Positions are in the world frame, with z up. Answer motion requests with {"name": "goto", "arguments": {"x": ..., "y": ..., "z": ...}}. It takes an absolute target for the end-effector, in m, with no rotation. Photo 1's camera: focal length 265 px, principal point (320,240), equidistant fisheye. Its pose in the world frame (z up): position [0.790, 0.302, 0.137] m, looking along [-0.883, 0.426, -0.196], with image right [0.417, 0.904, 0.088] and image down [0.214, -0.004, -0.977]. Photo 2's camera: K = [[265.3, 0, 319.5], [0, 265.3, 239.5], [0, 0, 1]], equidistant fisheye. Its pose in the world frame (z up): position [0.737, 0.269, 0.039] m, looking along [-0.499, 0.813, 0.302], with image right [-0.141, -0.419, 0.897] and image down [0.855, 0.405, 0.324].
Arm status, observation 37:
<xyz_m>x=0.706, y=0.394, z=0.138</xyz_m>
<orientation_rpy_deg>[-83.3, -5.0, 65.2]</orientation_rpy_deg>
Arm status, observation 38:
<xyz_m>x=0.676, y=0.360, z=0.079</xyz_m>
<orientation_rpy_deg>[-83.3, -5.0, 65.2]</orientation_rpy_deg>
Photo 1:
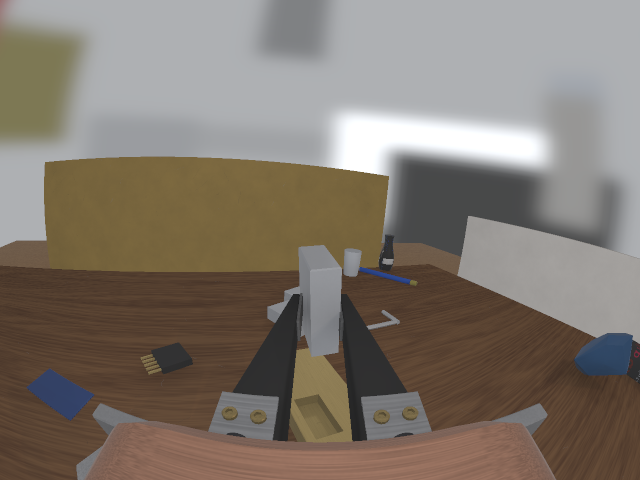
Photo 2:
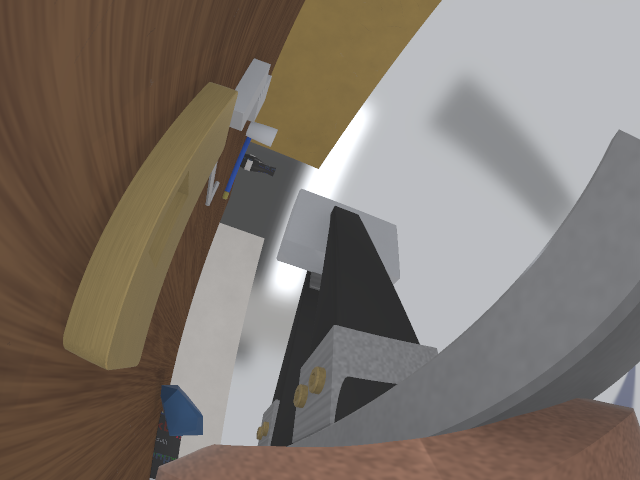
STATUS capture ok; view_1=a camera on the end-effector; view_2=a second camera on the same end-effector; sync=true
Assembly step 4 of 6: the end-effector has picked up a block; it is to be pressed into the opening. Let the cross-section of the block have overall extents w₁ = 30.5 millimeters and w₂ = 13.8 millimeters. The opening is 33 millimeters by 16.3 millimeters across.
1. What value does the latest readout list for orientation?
[-83.3, -5.0, 65.2]
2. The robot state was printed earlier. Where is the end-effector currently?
x=0.676, y=0.360, z=0.079
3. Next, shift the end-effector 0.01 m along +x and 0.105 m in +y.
{"name": "goto", "arguments": {"x": 0.686, "y": 0.465, "z": 0.079}}
